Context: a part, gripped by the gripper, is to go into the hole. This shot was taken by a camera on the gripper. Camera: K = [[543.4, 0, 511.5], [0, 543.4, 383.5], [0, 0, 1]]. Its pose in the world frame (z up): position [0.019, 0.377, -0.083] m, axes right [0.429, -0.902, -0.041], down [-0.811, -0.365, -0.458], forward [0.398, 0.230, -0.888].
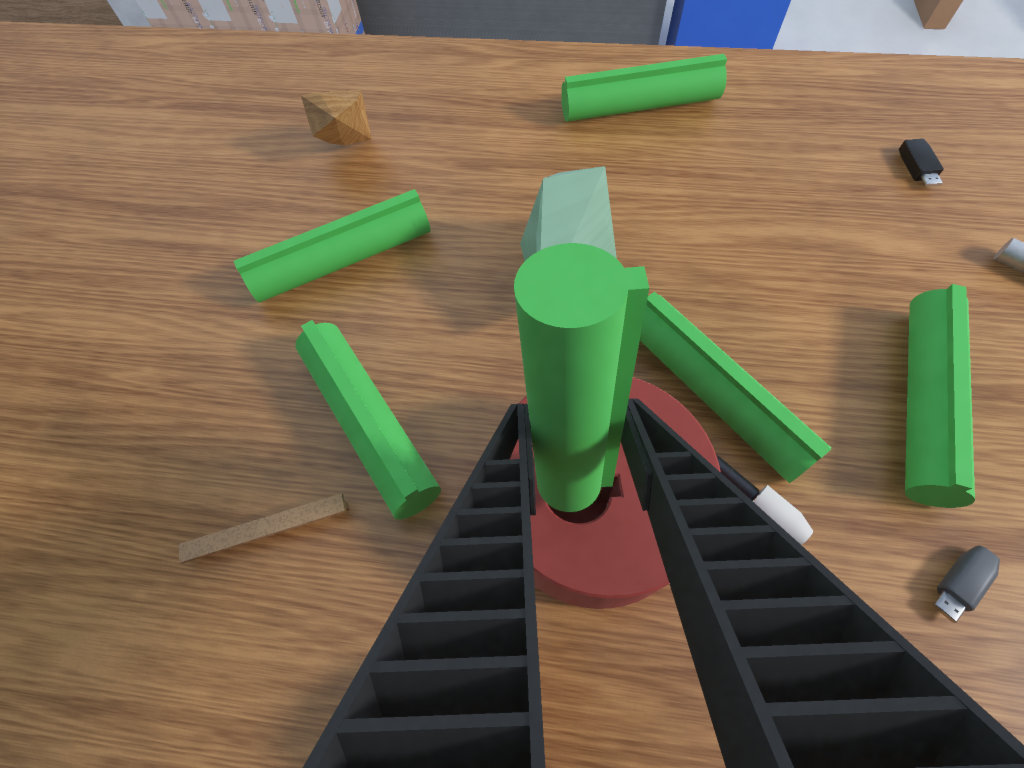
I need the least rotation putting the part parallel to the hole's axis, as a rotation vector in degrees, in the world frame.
[5, -4, 0]
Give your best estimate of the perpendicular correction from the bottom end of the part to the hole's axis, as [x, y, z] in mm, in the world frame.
[1.2, -3.1, 0.0]
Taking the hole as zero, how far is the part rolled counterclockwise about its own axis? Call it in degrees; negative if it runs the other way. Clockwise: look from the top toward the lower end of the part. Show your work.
Across its lower end, its midline runs from (531, 483) to (606, 478)
Matched to the hole, that would run from (532, 485) to (605, 476)
So it's rolled about 3° clockwise
Answer: -3
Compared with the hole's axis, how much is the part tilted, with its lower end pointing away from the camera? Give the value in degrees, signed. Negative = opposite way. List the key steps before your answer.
Lower end at (568, 481)
50 mm back along its center line: (569, 401)
If it were straight, that would be at (579, 419)
The difference has a component of 15.2 px farther from the camera
At about 3.73 px/mm, that's 15.2 / 3.73 = 4.1 mm
Its top leans asin(4.1 / 50) = 5° that way, so its lower end points closer to the camera
Answer: -5
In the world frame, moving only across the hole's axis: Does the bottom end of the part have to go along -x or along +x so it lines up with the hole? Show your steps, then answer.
Move right ≈ 3.3 mm, along [0.20, -0.98, 0.00]
Move farther from the camera ≈ 0.5 mm, along [0.98, 0.20, 0.00]
x: 3.3 × 0.2 + 0.5 × 0.98 = 1.2 mm
Answer: +x
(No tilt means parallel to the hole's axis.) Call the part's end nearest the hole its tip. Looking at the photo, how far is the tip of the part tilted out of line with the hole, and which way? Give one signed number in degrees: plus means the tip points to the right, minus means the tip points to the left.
4°
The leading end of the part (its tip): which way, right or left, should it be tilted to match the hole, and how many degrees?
Left, 4°
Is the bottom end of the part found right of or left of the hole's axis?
left
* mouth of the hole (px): (577, 489)
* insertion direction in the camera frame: [0.04, 0.46, 0.89]
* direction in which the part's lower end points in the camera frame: [0.08, 0.54, 0.84]
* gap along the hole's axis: 9.3 mm
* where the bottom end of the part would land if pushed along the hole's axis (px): (567, 489)
